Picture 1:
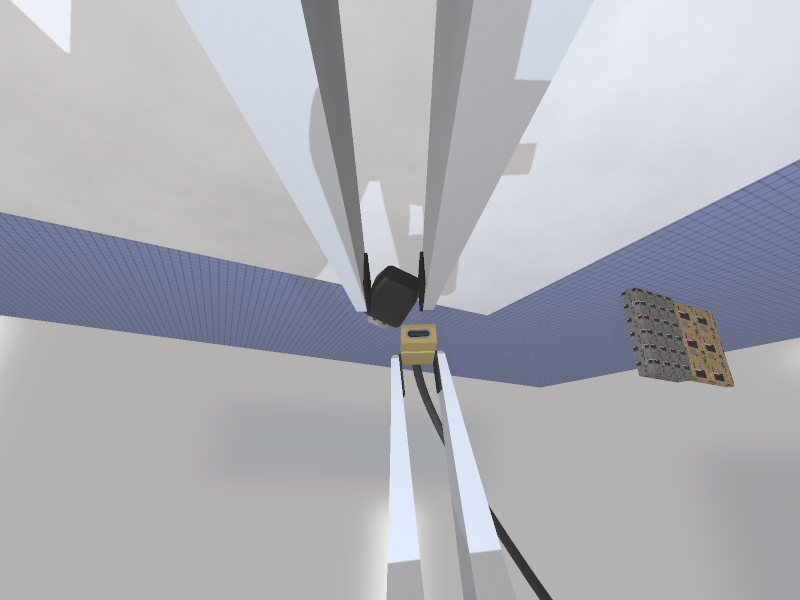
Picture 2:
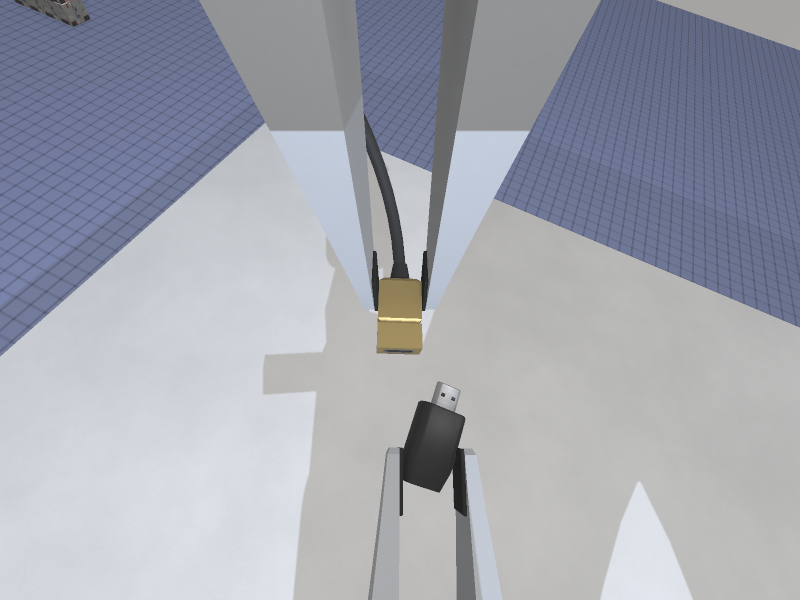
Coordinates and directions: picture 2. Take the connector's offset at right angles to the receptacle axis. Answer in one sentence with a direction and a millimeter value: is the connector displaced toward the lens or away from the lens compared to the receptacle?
It is displaced 1.5 mm away from the lens.
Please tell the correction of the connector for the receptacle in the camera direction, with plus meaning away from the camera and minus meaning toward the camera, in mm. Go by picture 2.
-1.5 mm
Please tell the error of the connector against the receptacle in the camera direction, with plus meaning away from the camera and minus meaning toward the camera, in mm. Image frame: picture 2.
+1.5 mm
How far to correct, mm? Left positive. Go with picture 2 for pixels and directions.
15.4 mm
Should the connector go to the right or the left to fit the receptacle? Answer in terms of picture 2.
It should go to the left.
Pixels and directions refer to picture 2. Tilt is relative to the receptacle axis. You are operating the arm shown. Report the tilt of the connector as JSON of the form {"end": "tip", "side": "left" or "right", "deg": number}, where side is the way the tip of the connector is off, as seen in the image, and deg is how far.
{"end": "tip", "side": "right", "deg": 18}
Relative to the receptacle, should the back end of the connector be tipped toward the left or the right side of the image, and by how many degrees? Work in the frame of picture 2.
Toward the right side, 18 degrees
